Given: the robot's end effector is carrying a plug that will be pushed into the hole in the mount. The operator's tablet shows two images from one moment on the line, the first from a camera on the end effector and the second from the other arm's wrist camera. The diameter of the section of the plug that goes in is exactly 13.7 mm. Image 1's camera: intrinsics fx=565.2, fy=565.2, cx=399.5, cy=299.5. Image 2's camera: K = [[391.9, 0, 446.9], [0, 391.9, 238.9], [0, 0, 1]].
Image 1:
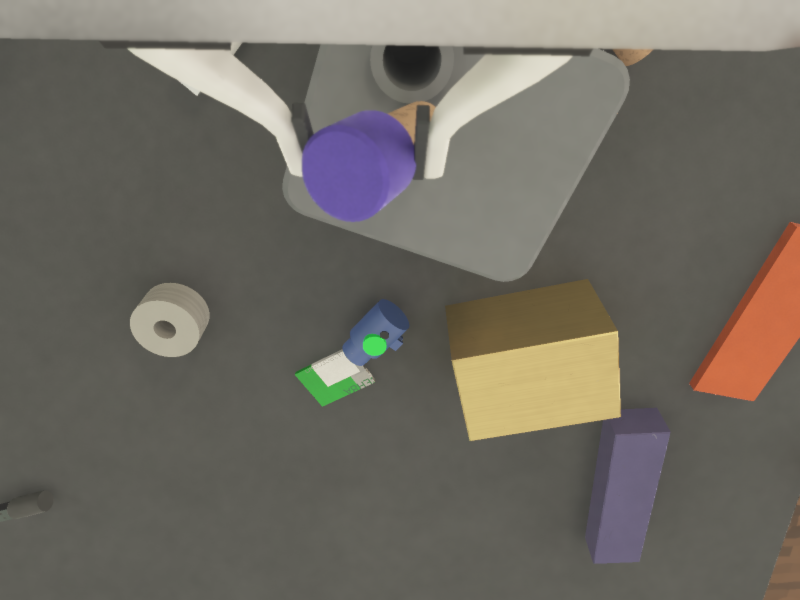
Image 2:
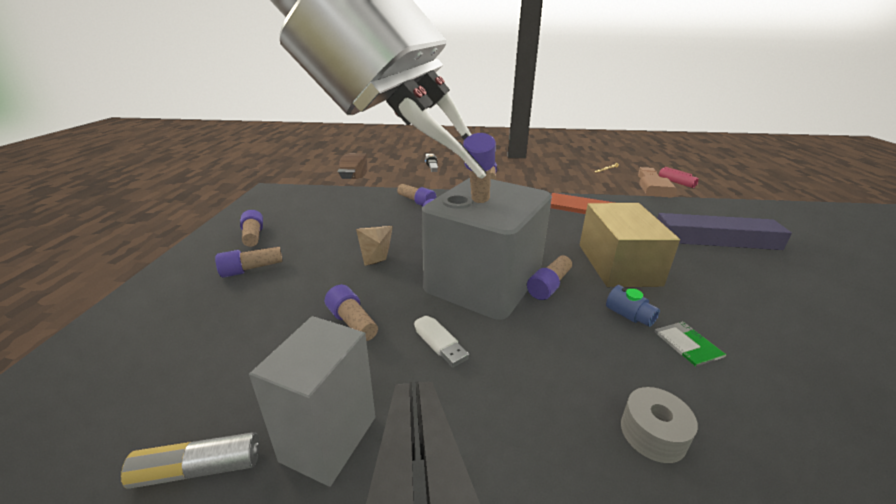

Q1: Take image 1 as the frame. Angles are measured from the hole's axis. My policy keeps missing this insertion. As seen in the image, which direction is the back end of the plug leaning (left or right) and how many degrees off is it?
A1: Left, 21 degrees
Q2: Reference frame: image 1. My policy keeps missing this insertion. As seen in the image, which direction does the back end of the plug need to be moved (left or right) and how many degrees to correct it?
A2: Right, 21 degrees
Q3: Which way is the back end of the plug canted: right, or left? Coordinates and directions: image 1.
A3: It's canted left.
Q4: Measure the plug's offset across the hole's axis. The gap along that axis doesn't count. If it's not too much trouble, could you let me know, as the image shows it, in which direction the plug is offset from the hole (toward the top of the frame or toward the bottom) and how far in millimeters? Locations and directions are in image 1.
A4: Toward the bottom of the frame, 15.6 mm
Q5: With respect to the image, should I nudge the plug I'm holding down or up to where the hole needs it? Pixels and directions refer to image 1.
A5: up
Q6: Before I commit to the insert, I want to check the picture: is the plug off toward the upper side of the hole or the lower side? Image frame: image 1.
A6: It's off toward the lower side in the picture.
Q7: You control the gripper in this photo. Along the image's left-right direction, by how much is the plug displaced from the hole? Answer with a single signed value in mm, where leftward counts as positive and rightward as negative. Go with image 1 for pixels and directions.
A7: -2.6 mm
